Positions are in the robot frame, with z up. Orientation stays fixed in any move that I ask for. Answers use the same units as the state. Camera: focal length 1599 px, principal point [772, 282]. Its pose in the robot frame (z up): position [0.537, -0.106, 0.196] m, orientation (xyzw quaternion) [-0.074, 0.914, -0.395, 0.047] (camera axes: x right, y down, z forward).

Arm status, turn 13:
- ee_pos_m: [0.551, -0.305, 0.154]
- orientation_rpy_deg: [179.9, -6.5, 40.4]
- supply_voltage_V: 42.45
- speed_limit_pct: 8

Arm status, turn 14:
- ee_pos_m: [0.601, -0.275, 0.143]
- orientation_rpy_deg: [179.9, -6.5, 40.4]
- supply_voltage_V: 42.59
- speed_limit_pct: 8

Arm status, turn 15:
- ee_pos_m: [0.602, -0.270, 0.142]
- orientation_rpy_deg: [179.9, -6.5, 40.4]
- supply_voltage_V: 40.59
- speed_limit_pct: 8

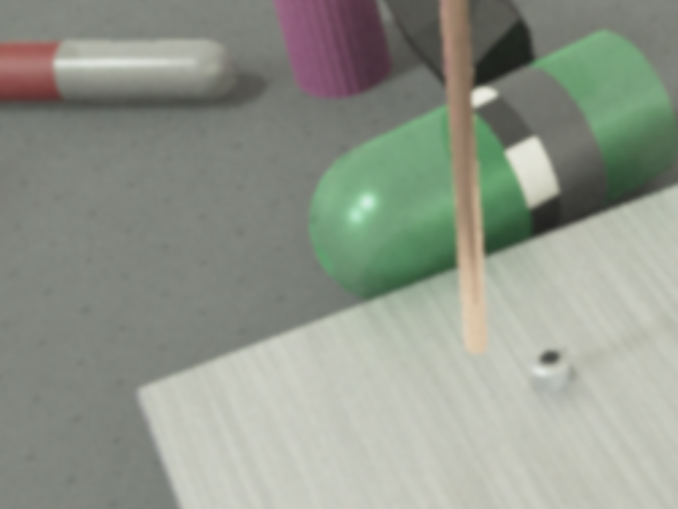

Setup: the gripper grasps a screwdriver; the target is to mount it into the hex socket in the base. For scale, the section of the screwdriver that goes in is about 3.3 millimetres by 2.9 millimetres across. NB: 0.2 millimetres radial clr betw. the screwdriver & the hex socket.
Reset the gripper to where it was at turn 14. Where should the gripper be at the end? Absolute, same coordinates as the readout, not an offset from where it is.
[0.601, -0.275, 0.143]

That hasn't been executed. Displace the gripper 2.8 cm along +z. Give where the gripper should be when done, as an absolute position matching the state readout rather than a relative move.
[0.602, -0.270, 0.170]
